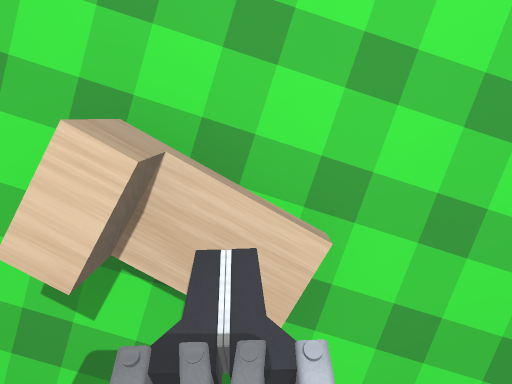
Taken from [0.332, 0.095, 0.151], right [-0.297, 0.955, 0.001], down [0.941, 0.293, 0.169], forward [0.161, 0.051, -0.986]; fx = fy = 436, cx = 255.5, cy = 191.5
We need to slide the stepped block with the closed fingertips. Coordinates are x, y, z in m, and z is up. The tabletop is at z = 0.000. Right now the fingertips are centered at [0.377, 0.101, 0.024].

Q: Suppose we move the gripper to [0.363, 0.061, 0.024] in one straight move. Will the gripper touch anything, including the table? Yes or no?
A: Yes
